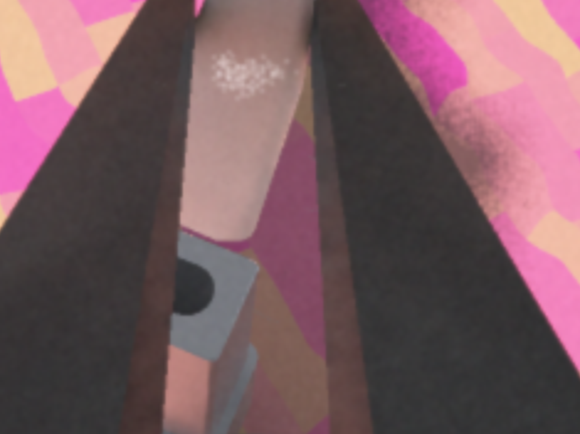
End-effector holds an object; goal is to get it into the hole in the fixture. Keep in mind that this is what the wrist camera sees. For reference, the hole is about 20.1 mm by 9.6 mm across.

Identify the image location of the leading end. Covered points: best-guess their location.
[200, 222]
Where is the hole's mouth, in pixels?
[159, 277]
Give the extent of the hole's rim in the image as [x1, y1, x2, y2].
[105, 240, 214, 315]
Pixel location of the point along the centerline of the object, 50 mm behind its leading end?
[255, 23]
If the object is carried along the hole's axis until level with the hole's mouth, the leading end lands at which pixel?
[195, 315]
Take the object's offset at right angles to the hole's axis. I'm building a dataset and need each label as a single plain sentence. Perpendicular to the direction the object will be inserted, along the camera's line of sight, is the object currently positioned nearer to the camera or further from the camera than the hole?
It is positioned nearer to the camera.
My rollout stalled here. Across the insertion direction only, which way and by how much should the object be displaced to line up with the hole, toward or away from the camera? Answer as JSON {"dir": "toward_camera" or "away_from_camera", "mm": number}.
{"dir": "away_from_camera", "mm": 7}
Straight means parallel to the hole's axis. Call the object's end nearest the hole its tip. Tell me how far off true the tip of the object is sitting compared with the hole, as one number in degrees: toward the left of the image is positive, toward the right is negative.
6°
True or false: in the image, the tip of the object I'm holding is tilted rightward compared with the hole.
False
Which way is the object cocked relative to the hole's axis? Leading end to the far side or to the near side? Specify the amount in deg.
far side, 1°
